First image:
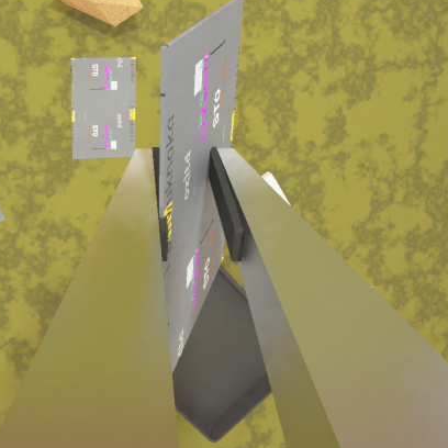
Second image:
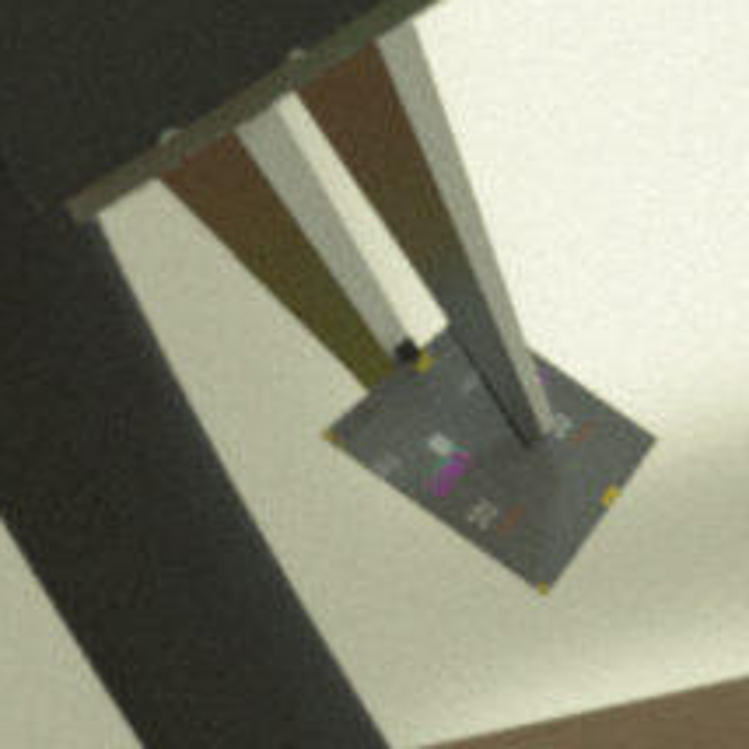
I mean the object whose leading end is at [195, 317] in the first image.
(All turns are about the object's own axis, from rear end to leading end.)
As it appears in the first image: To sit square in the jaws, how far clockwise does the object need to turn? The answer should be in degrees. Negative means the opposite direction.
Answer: -25

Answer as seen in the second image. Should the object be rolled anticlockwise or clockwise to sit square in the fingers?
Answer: clockwise

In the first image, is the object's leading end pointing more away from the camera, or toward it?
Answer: away

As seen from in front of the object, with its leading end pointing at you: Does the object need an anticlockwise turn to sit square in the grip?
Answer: no

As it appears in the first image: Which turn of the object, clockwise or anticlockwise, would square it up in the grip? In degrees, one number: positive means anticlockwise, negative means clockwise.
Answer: +25
